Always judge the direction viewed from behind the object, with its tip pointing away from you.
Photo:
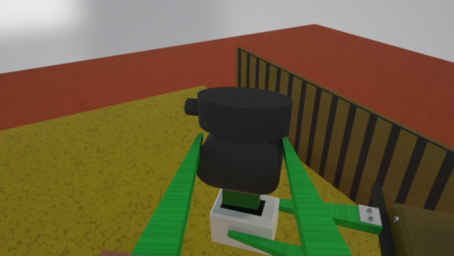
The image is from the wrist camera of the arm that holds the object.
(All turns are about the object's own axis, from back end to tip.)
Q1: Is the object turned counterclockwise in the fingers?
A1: No
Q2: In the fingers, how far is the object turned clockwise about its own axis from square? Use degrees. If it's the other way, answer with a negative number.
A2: +11
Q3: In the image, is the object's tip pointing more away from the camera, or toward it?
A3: Away
